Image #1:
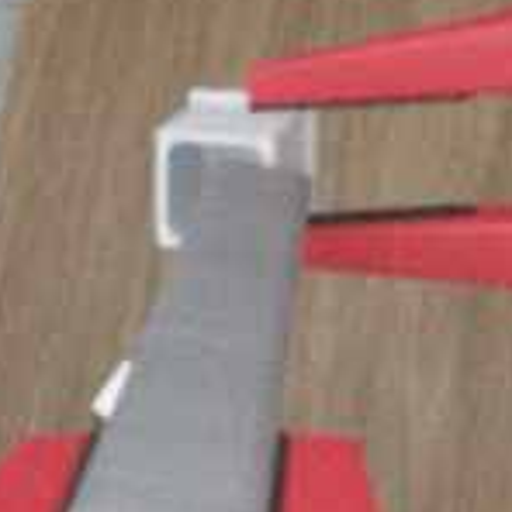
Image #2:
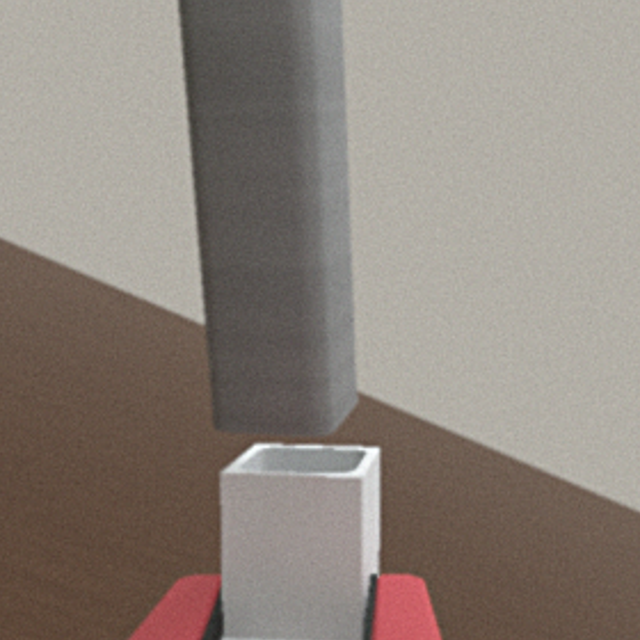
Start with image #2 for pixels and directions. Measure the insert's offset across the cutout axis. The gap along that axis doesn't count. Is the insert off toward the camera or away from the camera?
toward the camera

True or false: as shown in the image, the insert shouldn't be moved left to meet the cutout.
True

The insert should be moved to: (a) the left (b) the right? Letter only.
b

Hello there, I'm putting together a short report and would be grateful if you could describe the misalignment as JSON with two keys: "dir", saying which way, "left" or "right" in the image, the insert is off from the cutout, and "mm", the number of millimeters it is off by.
{"dir": "left", "mm": 2.2}

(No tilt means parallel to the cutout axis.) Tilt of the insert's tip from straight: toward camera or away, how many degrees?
Away, 9°

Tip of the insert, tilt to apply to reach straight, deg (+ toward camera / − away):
9°

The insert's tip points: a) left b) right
b

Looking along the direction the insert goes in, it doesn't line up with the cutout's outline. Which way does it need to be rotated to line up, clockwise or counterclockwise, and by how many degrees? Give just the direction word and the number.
counterclockwise 7

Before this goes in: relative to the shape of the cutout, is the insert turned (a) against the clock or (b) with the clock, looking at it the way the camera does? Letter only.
b

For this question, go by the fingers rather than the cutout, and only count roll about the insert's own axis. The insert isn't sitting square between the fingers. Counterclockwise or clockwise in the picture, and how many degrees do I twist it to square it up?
Counterclockwise, 9°

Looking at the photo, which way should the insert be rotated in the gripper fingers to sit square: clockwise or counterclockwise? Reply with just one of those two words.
counterclockwise

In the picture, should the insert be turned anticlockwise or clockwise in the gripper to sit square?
anticlockwise
